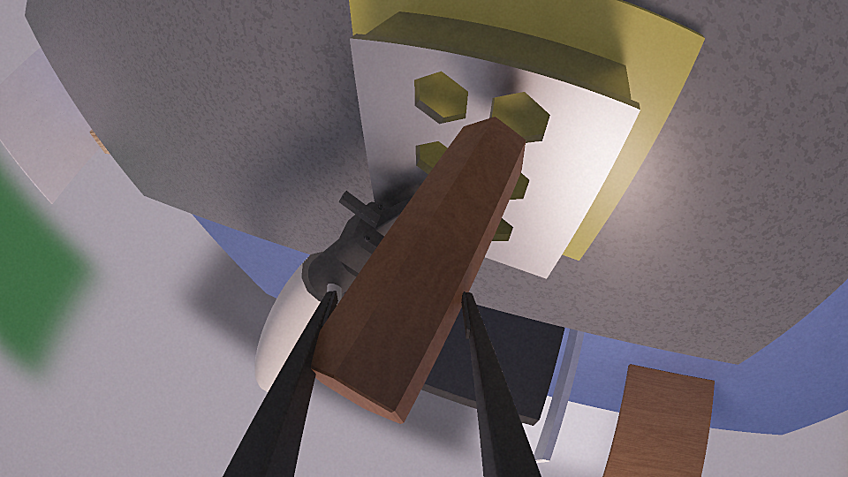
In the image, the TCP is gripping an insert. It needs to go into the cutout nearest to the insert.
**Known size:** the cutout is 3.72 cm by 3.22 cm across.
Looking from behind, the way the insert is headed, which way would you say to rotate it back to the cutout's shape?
Clockwise.
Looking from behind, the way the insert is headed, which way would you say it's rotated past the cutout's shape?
Counterclockwise.
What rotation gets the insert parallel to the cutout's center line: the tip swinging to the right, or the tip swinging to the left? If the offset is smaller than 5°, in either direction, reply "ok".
ok
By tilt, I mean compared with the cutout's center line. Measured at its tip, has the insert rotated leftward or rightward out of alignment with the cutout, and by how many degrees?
Rightward, 3°
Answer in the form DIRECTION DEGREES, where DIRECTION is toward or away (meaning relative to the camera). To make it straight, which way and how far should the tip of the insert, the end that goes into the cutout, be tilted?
toward 4
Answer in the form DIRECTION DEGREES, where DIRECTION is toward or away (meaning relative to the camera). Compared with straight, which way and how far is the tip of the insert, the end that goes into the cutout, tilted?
away 4
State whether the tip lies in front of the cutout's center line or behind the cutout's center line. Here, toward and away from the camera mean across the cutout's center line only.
Behind
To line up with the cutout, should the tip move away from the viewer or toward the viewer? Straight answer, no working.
Toward
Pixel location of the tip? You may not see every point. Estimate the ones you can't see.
[493, 147]
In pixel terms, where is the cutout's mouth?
[518, 119]
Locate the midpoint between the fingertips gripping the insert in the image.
[398, 296]
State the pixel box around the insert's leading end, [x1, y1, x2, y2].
[465, 118, 524, 173]
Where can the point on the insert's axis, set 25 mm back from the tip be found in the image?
[477, 176]
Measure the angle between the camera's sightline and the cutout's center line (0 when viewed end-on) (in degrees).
35°
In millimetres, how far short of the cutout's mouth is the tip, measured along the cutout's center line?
26 mm
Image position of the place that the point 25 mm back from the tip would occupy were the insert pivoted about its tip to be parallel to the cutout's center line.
[479, 179]
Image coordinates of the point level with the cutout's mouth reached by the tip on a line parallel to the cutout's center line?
[505, 120]
